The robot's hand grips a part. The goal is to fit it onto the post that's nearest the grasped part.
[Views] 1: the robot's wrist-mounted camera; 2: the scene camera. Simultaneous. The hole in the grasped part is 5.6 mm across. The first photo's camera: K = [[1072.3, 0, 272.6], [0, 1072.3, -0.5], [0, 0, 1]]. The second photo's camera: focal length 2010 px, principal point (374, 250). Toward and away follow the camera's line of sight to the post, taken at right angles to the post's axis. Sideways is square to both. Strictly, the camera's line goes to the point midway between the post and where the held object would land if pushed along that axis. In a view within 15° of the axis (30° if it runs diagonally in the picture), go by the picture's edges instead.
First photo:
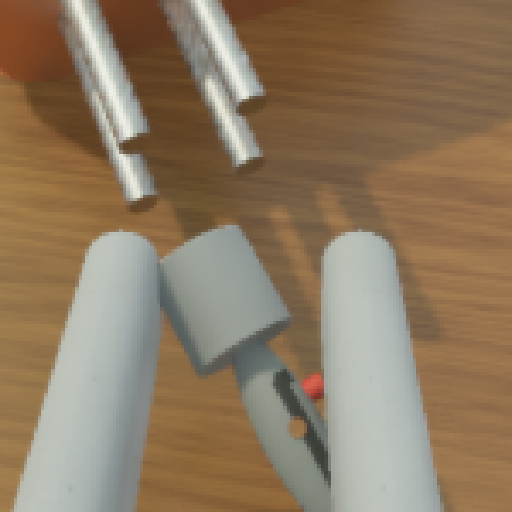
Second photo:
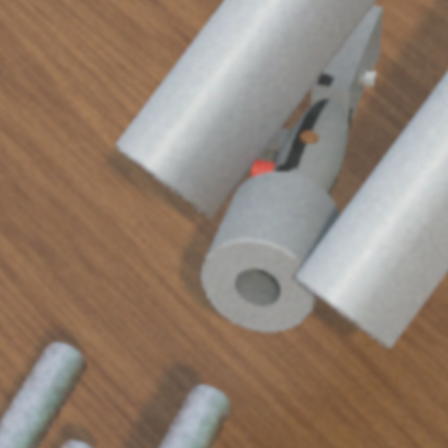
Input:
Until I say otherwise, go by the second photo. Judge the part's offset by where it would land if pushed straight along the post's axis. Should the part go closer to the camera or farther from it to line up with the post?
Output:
Closer
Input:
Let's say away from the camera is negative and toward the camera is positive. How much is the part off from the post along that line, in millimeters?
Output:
-1.5 mm
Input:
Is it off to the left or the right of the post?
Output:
left
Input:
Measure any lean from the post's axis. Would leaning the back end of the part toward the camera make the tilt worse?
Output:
No
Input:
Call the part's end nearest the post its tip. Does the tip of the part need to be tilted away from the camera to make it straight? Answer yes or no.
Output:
yes
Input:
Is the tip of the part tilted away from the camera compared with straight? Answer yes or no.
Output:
no
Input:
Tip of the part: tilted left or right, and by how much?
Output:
Right by 4°
